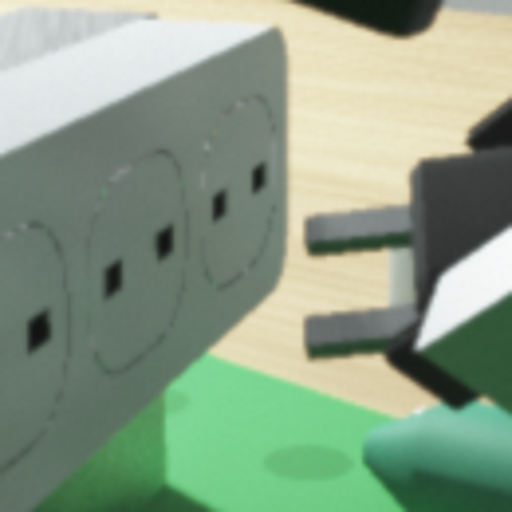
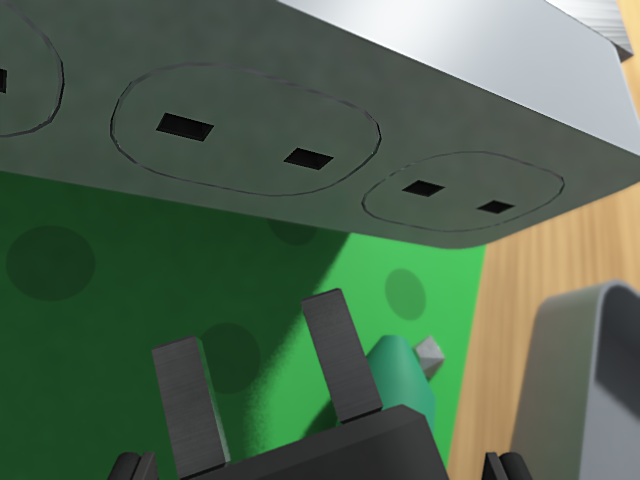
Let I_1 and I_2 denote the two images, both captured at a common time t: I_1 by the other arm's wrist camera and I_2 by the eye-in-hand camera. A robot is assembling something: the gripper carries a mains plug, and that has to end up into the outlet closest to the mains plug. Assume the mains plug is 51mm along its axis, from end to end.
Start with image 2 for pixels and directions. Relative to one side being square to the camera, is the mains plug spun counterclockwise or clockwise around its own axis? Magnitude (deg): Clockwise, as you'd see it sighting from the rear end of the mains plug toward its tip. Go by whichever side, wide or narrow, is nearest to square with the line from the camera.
counterclockwise, 4 degrees
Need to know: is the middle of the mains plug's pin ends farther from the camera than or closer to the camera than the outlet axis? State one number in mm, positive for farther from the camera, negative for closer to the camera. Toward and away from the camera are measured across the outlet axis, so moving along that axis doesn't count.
1.7
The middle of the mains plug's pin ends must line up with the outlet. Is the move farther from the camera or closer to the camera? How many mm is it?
closer, 1.7 mm
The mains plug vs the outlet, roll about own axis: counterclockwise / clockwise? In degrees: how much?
counterclockwise, 32 degrees
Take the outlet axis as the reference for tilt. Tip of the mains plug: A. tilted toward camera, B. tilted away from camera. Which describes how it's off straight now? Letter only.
B
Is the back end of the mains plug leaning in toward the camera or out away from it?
toward
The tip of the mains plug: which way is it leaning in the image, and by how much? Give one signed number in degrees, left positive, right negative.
15°
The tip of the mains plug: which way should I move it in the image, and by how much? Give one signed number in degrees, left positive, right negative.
-15°
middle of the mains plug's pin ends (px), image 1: (304, 286)
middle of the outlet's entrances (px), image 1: (139, 260)
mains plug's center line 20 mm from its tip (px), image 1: (429, 273)
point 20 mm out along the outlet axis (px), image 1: (254, 271)
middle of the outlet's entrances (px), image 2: (251, 144)
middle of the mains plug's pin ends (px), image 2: (249, 318)
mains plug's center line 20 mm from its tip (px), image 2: (289, 458)
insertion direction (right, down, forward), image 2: [-0.06, -0.94, 0.35]
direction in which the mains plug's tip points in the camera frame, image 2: [-0.32, -0.89, 0.34]
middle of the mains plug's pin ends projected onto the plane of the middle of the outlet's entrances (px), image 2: (248, 150)
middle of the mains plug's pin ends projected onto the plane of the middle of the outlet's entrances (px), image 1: (140, 269)
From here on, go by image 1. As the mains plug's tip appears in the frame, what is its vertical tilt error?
Tip tilted down
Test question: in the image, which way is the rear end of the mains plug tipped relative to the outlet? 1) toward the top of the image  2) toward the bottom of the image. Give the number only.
1
